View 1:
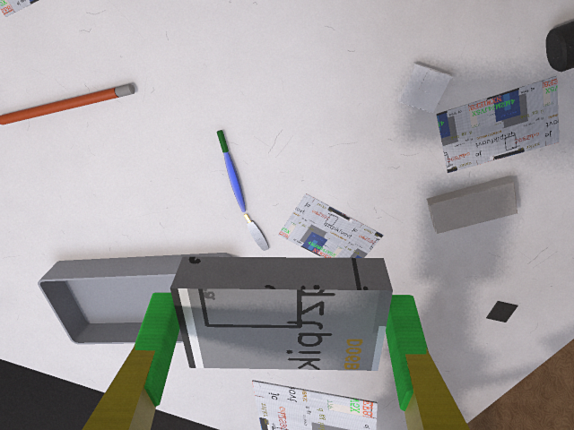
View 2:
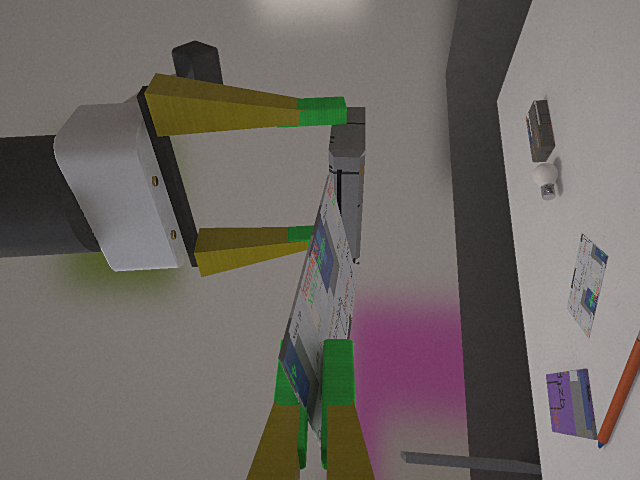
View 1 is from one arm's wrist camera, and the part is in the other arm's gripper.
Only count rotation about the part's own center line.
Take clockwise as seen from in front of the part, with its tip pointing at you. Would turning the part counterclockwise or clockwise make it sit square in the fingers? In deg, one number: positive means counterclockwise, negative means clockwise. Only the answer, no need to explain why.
13
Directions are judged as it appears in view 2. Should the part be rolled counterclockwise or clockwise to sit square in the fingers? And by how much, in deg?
13° clockwise
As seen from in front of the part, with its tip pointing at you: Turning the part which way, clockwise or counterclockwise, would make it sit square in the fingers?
counterclockwise
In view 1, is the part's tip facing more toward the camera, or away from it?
toward
